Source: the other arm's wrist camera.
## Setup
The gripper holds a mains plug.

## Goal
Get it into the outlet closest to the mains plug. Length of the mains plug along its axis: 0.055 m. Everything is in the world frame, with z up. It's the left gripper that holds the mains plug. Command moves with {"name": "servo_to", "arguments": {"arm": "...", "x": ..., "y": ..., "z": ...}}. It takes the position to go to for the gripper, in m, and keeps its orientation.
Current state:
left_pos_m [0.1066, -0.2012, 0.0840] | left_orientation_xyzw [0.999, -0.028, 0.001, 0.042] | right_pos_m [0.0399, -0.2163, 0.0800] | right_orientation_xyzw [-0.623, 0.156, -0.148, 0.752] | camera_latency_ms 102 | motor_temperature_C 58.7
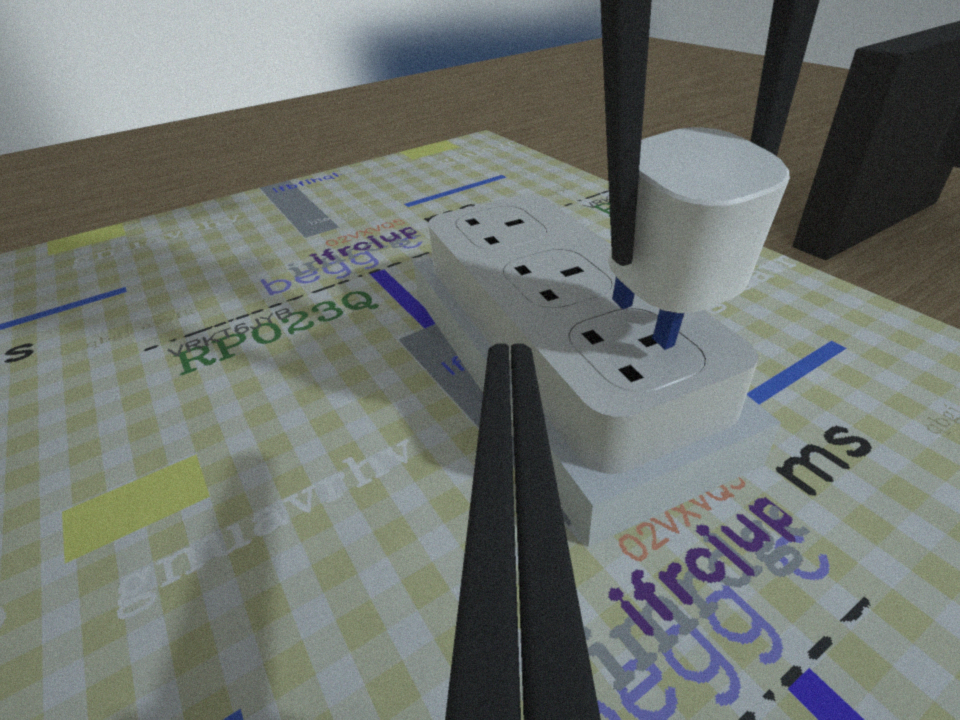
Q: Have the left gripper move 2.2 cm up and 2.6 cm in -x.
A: {"name": "servo_to", "arguments": {"arm": "left", "x": 0.0806, "y": -0.2012, "z": 0.1060}}
